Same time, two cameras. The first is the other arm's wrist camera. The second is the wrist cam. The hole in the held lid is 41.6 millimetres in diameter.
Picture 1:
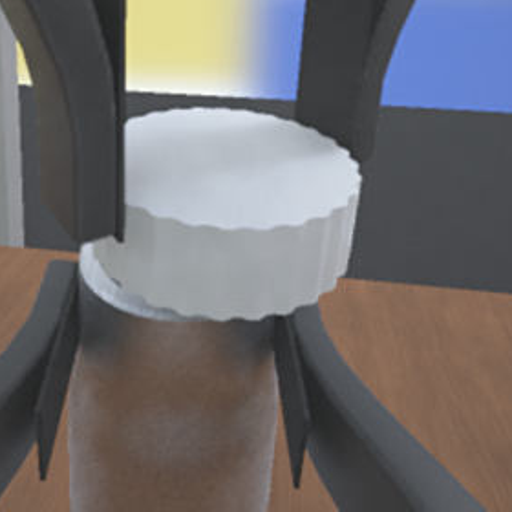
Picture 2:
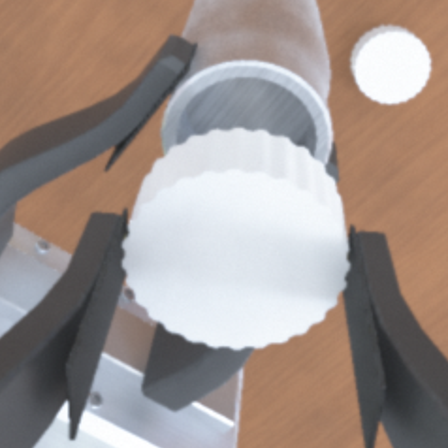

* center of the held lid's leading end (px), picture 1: (218, 231)
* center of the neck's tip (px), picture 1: (180, 249)
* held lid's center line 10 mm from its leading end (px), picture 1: (222, 182)
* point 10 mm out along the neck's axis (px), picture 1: (182, 206)
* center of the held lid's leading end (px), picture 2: (239, 216)
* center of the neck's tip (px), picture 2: (246, 140)
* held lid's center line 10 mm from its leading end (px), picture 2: (237, 247)
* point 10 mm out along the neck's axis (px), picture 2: (244, 164)
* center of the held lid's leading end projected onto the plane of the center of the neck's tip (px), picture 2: (241, 186)
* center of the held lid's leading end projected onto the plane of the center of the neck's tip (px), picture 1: (215, 284)
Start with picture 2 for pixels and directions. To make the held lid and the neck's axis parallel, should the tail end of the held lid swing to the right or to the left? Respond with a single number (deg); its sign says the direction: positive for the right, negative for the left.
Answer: 0
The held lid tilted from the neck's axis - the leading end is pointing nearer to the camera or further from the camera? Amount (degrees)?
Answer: nearer, 1°
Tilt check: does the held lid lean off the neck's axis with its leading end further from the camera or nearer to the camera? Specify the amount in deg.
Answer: nearer, 1°
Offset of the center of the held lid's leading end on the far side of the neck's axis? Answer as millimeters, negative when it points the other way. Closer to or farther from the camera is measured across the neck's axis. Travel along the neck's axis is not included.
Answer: 13
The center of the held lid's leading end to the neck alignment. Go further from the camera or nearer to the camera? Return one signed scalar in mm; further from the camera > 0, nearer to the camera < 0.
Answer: -13
